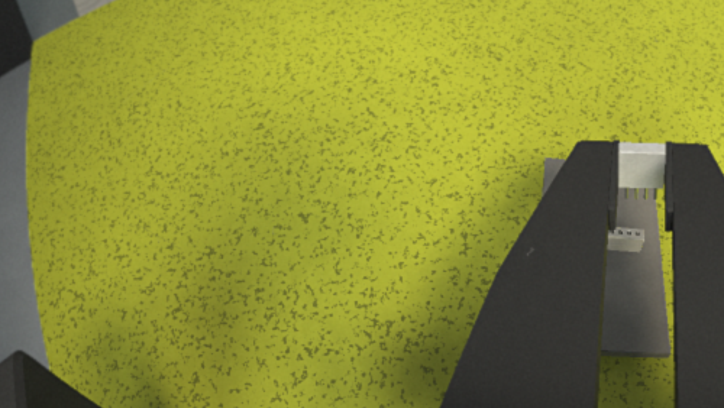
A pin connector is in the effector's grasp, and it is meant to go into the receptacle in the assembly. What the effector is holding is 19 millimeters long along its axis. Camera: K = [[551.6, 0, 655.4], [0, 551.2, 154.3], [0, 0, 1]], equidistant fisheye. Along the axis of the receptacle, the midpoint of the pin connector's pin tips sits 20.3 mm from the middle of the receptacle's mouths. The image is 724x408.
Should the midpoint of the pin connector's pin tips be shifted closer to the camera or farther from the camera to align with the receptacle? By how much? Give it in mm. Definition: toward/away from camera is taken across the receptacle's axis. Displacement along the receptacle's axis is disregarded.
2.8 mm farther
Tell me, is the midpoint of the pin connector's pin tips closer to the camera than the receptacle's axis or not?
Yes
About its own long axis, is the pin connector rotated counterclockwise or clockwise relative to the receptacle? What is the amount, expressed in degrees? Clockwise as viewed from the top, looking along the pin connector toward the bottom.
4.6° clockwise
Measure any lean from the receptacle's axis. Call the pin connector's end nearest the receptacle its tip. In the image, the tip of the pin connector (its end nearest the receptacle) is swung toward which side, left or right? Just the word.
right
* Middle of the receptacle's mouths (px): (625, 232)
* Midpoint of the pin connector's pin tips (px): (640, 198)
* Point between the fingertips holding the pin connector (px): (642, 151)
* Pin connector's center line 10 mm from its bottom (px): (641, 172)
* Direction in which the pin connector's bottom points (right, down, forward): [-0.04, 0.70, 0.71]
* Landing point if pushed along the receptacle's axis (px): (625, 241)
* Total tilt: 11.7°
